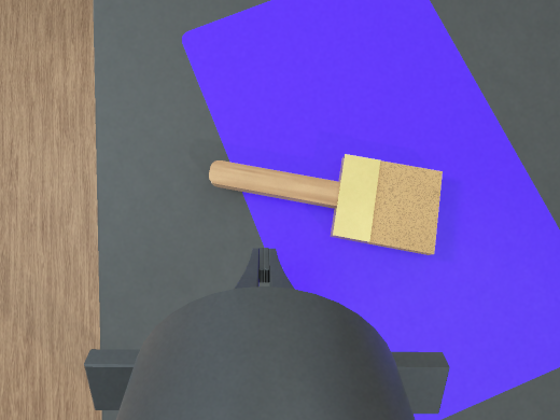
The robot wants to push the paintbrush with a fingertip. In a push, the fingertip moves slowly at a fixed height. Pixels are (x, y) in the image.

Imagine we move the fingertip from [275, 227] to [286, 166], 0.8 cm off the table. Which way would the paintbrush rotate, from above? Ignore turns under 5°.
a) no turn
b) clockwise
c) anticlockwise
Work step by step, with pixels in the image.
In the image, it goes mostly up.
The center of mass is at [347, 197].
The push's line passes left of the center of mass.
Pushing up, left of the center of mass, turns it clockwise.
Answer: b
